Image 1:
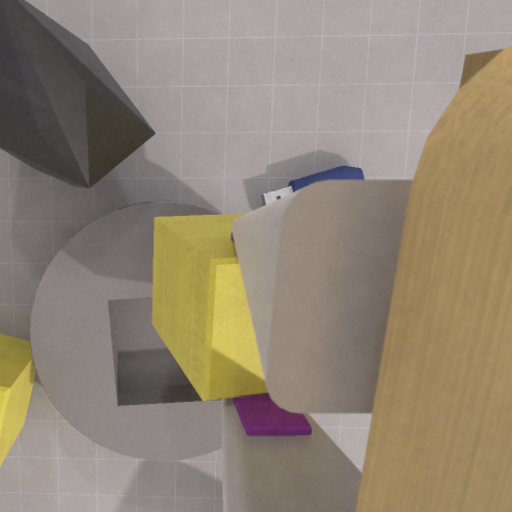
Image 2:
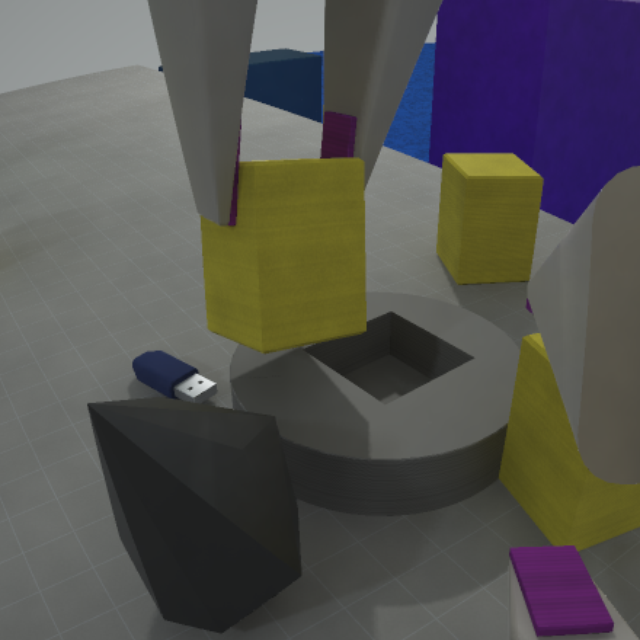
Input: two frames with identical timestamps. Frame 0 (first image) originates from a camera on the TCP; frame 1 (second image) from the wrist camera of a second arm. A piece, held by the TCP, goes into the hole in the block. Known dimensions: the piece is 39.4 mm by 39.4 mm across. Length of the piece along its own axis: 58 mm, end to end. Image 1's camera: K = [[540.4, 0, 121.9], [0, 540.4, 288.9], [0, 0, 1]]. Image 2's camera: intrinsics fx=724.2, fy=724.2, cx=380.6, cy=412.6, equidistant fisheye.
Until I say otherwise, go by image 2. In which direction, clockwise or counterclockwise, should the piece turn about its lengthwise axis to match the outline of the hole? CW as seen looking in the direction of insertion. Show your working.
Across its leading end, its midline runs from [236, 342] to [330, 324]
Matched to the hole, that would run from [238, 343] to [327, 323]
So it's rolled about 4° clockwise
=> Counterclockwise
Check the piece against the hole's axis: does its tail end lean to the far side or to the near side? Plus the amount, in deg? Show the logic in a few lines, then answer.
If it were straight, the piece would be seen about 59° from end-on
It's seen about 76° from end-on
Its tail end leans 76 - 59 = 17° to the far side, so its leading end points to the near side
=> Far side, 17°
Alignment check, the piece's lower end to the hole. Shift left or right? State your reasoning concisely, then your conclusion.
Leading end at [285, 332], hole at [388, 353]
Gap along the axis ≈ 14.6 mm
Pushed straight in, it lands at [286, 368]
Its miss has a component of 101.9 px left
Scale that way ≈ 2.82 px/mm
Offset = 101.9 / 2.82 = 36.1 mm
=> Right
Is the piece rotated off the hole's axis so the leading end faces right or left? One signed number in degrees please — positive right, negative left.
1
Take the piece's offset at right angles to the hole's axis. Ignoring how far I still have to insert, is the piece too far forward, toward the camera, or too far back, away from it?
It's too far forward.
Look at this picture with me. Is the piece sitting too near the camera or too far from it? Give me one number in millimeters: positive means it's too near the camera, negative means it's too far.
+9.9 mm
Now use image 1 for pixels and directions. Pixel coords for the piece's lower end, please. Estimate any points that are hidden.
[205, 268]
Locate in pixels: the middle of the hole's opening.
[167, 350]
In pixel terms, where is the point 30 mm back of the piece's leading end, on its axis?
[237, 294]
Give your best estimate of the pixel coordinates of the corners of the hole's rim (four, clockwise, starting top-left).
[107, 300], [220, 291], [226, 399], [117, 406]
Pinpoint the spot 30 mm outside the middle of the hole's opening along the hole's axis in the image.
[170, 375]
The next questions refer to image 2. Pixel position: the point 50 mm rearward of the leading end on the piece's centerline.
[279, 184]
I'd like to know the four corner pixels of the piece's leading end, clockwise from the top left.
[212, 332], [302, 315], [361, 333], [264, 354]
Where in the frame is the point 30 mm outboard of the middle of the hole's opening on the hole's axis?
[391, 278]
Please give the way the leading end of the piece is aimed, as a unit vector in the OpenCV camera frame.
[0.01, 0.94, 0.35]
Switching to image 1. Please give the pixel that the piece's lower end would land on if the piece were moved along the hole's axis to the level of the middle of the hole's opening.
[201, 263]
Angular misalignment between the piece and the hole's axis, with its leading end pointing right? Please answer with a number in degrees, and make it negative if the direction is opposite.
-14
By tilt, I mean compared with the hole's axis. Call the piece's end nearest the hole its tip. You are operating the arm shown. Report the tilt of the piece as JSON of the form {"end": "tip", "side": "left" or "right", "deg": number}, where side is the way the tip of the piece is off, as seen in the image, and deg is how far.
{"end": "tip", "side": "left", "deg": 14}
